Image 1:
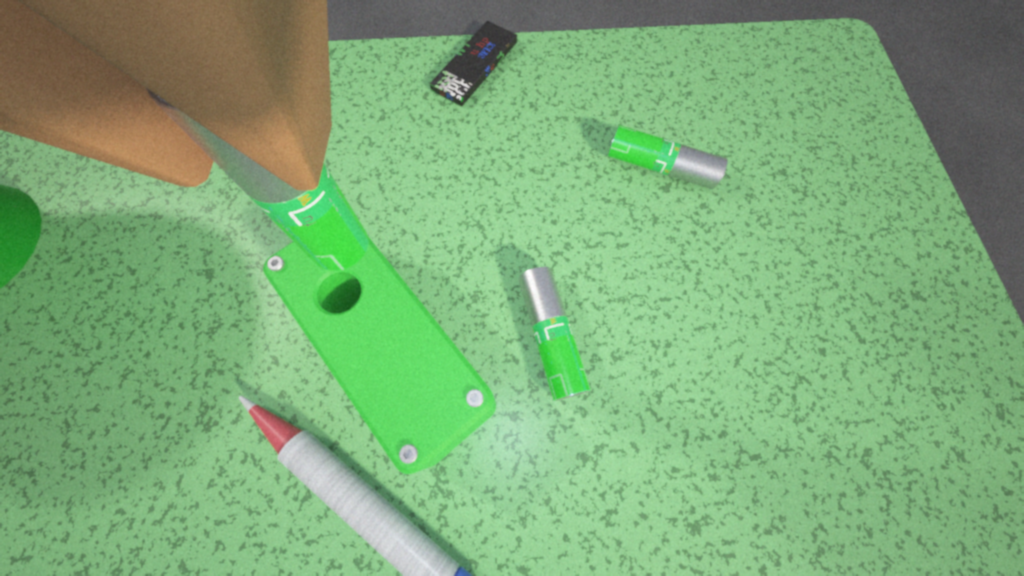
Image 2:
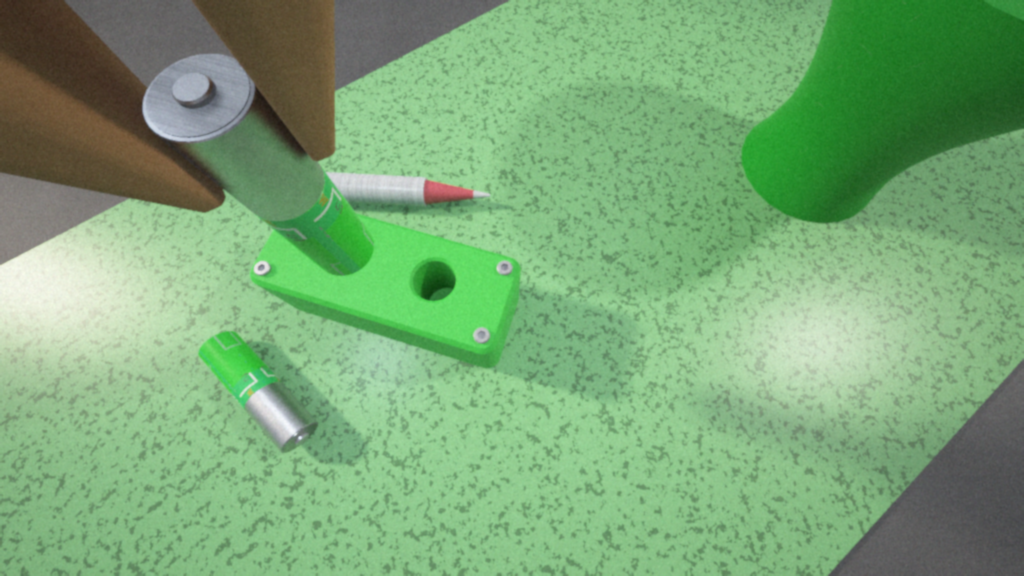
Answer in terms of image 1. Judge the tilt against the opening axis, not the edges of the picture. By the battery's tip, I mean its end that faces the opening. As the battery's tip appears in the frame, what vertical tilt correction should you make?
Tip tilted up

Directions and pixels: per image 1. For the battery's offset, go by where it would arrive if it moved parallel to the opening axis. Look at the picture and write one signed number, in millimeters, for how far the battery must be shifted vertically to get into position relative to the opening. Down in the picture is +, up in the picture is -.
-2 mm

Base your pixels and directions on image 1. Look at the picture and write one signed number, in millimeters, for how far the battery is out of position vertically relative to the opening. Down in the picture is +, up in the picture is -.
+2 mm

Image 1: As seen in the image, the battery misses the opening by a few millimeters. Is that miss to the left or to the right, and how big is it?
To the right, 16 mm

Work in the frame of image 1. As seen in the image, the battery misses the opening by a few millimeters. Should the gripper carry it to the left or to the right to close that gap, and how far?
To the left, 16 mm
